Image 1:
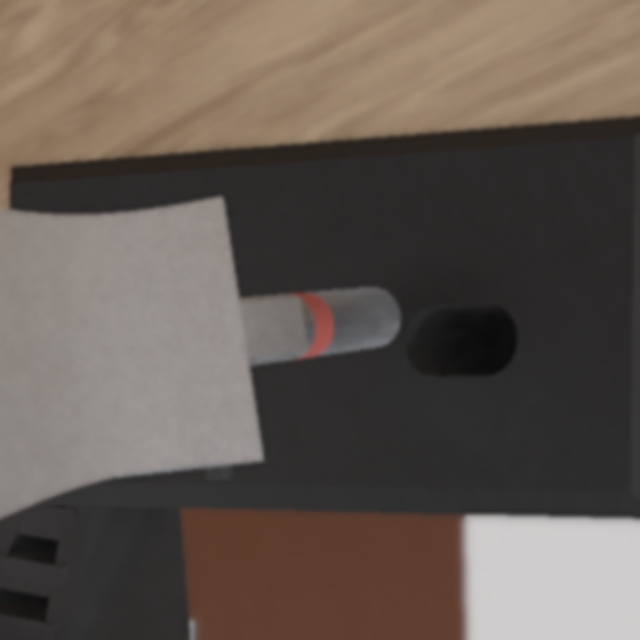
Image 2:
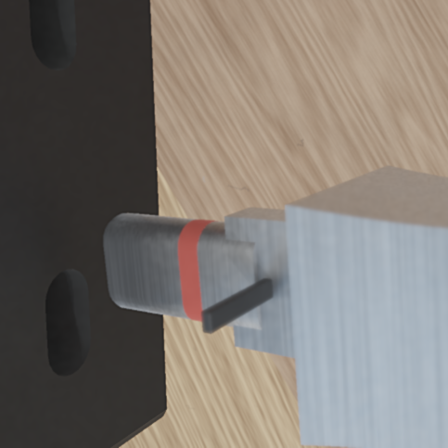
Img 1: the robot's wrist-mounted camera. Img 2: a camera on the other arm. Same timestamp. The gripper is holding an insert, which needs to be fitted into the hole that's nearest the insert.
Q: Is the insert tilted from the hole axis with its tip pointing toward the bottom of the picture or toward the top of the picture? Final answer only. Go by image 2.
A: up
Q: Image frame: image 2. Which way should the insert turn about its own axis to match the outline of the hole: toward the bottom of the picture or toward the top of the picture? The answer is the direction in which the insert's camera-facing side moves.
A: up
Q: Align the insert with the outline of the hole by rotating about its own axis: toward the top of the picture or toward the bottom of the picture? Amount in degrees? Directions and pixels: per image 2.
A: 6 deg up
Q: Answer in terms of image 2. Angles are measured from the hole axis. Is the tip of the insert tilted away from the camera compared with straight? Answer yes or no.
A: yes
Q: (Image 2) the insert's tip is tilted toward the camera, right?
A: no
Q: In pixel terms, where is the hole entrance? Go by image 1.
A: [460, 340]
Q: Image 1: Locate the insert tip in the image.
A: [351, 320]
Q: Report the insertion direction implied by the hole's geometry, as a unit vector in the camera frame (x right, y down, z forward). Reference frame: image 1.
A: [0.38, 0.05, 0.92]
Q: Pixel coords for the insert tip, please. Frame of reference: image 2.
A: [123, 260]
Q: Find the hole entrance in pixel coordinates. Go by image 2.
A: [68, 322]
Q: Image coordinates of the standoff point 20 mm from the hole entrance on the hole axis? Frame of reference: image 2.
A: [251, 340]
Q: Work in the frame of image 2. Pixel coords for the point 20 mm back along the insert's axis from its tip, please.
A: [299, 283]
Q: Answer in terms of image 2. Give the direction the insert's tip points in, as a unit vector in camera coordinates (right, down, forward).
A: [-0.89, -0.03, 0.46]
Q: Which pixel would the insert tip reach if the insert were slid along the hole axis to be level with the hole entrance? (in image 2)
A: [75, 257]
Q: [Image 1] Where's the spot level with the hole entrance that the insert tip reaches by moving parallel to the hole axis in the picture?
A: [393, 326]
